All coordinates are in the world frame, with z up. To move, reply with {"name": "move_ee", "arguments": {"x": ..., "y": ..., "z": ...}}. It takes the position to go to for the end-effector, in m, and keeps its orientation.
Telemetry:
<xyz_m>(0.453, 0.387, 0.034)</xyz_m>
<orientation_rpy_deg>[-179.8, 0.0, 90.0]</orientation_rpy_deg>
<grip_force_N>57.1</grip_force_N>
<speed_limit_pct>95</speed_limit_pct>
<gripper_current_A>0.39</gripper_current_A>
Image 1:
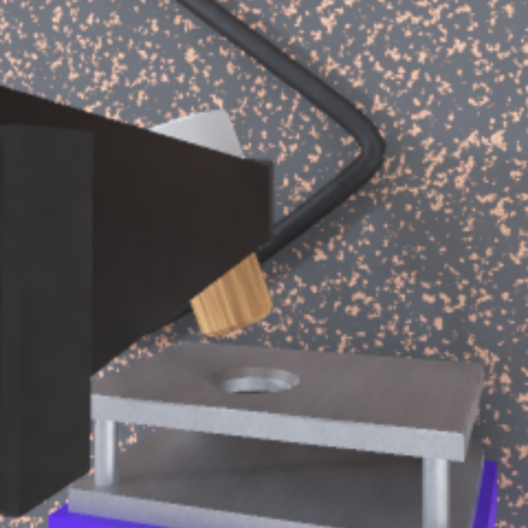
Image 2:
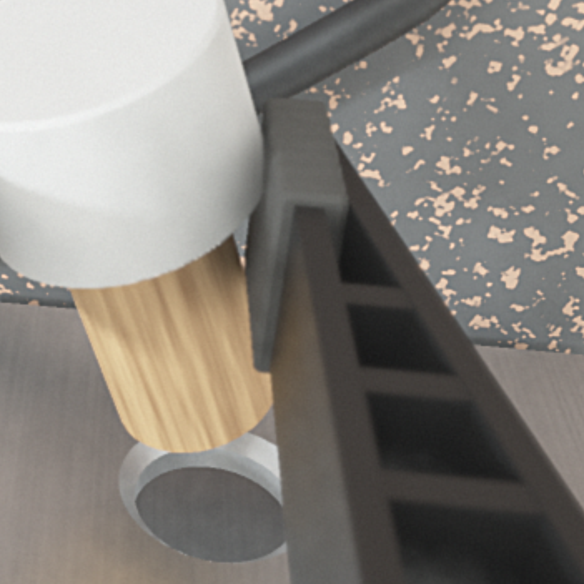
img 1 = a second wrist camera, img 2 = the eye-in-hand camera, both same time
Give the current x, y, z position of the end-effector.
(0.453, 0.387, 0.034)
